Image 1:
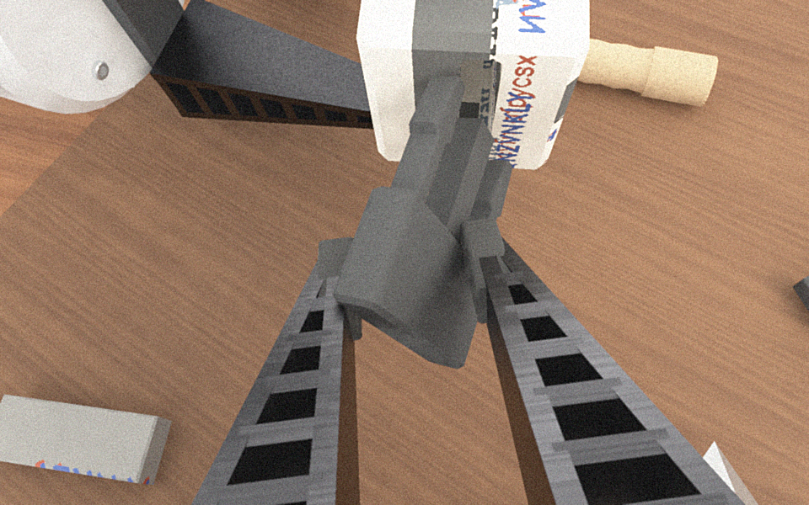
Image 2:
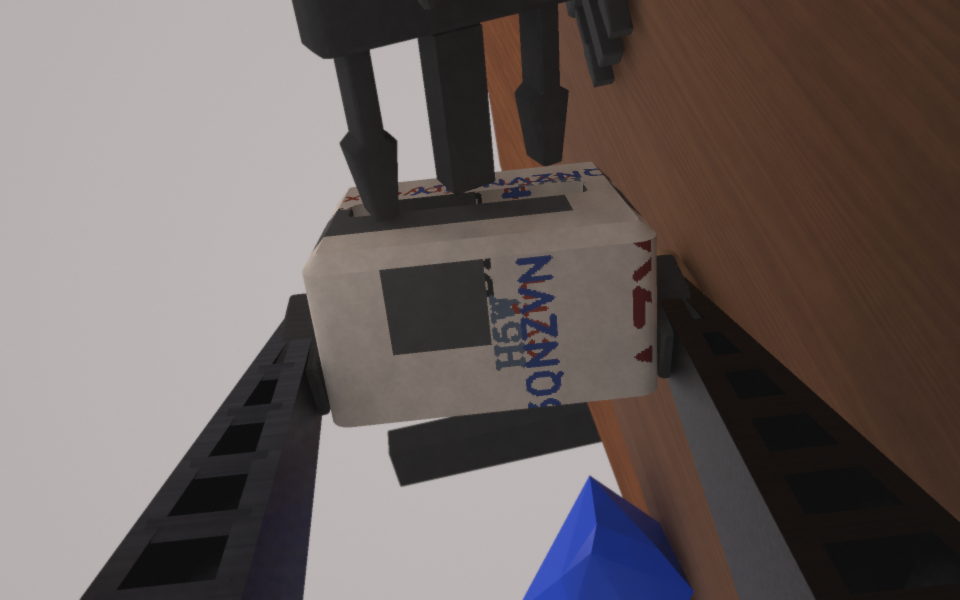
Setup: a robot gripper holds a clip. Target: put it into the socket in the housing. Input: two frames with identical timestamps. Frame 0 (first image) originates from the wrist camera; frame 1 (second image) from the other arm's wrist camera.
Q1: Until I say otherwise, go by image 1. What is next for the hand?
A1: Tilt the clip's rear end 13 degrees right, pivoting on its leading end. Roll it 25 degrees clockwise, as seen from its rear end. Then slide it straight in.
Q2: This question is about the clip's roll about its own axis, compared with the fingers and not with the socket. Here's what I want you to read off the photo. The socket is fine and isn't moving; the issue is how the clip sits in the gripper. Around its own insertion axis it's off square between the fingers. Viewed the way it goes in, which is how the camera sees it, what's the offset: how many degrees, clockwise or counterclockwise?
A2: 25 degrees counterclockwise
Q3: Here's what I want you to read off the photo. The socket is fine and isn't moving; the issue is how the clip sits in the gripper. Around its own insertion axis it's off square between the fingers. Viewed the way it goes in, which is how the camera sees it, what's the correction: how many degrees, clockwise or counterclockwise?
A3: 25 degrees clockwise
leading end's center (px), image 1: (475, 127)
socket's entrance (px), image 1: (475, 116)
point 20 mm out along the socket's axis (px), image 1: (470, 202)
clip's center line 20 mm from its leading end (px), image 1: (447, 210)
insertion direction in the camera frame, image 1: [0.09, -0.94, 0.32]
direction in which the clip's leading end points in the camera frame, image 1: [0.32, -0.90, 0.29]
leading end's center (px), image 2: (466, 182)
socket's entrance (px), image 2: (467, 198)
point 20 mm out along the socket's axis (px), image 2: (453, 73)
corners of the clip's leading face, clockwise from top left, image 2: (362, 205), (543, 147), (563, 160), (377, 222)
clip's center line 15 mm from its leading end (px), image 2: (456, 94)
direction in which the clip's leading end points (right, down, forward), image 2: [0.08, 0.80, 0.59]
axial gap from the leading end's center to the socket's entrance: 3 mm
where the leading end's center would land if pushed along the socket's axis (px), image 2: (467, 198)
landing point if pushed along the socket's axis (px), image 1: (476, 116)
